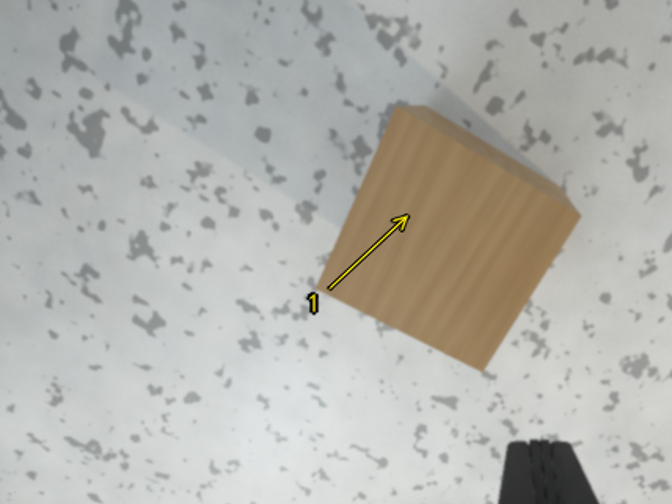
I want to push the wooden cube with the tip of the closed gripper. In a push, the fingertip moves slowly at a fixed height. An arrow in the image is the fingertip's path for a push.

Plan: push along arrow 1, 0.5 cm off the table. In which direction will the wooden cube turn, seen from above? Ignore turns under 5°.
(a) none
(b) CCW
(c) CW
c
